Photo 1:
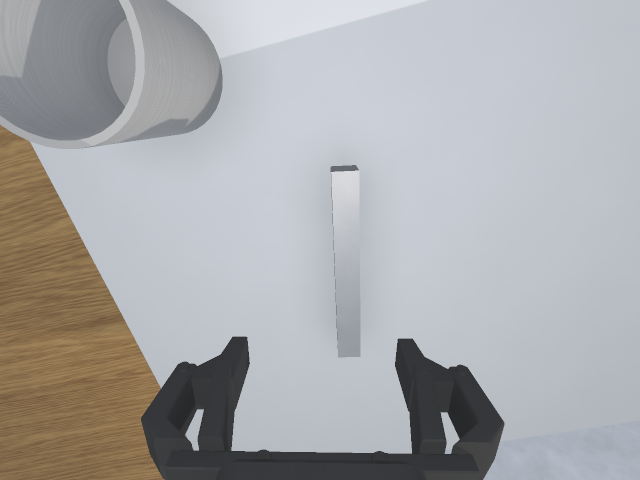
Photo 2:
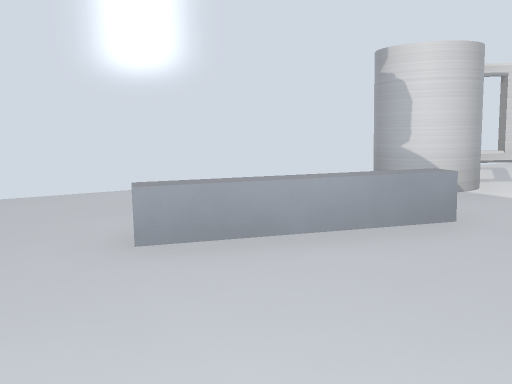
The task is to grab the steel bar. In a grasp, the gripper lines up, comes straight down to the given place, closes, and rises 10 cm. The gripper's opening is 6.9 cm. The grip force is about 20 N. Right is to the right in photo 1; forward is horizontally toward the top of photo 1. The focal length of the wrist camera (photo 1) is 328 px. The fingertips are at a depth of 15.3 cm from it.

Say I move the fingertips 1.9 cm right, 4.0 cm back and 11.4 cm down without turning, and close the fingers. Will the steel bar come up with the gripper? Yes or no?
Yes
